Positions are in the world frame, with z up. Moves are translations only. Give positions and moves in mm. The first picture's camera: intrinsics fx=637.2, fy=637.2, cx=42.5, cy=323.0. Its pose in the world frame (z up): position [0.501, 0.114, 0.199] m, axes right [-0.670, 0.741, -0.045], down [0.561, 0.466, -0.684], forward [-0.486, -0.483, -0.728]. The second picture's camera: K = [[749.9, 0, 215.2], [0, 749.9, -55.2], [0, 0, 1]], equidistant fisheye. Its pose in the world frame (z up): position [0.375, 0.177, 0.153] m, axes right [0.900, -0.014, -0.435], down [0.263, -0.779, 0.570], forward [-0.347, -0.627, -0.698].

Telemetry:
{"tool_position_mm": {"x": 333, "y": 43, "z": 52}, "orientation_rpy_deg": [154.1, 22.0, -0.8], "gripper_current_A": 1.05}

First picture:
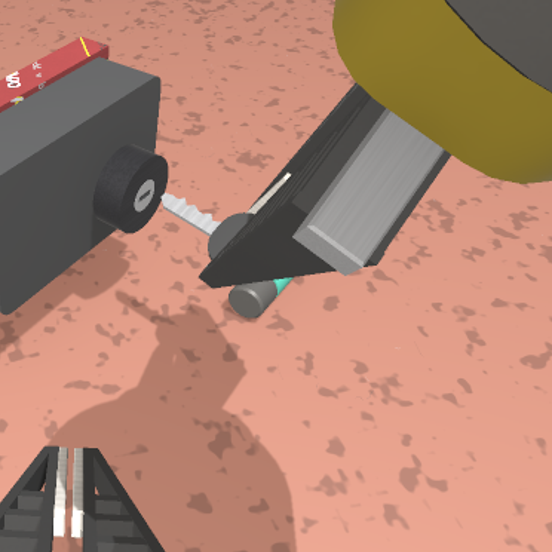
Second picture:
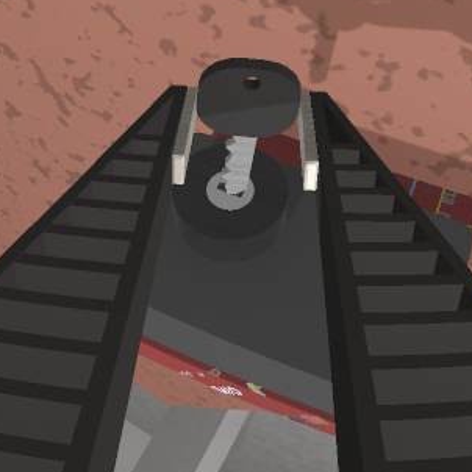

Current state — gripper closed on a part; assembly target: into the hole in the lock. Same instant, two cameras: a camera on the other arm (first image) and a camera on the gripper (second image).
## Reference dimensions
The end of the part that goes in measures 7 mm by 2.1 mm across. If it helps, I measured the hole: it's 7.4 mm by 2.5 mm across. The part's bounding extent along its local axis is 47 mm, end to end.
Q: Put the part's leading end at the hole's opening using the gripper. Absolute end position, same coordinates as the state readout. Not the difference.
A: {"x": 330, "y": 33, "z": 46}
